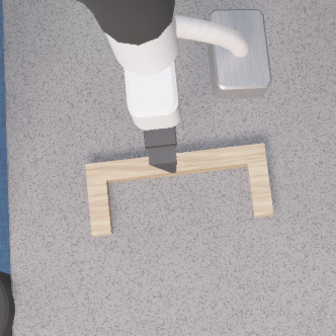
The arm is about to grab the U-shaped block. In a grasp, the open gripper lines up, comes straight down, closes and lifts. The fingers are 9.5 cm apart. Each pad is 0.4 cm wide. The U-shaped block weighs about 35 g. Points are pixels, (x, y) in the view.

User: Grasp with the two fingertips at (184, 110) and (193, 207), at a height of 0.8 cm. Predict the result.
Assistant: It's held firmly, and lifts cleanly.
